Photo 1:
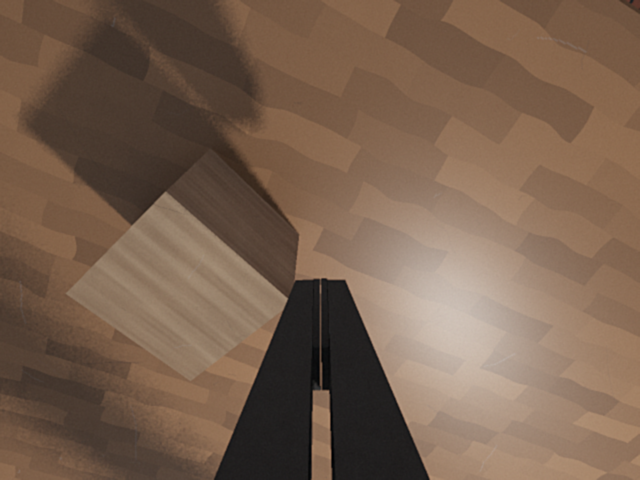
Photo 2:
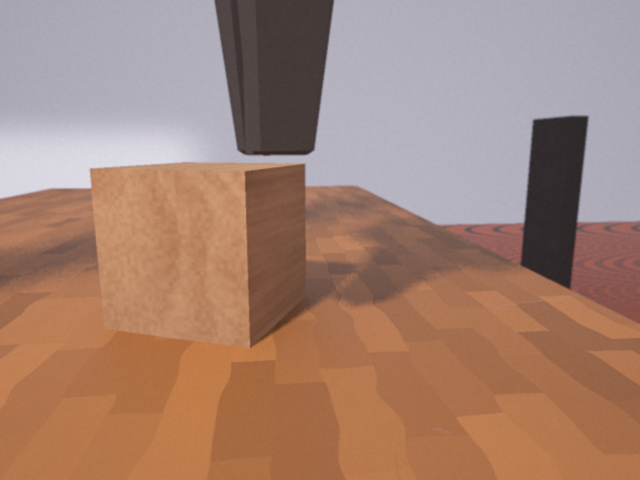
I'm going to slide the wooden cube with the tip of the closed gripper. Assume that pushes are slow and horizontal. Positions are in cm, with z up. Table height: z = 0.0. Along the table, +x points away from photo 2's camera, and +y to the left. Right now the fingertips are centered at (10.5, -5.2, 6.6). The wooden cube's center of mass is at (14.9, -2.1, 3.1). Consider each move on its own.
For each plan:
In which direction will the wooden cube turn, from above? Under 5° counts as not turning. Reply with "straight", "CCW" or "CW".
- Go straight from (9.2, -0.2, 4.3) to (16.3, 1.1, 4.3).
CW
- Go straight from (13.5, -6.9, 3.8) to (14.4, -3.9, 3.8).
straight
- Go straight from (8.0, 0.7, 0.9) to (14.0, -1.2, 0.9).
CW
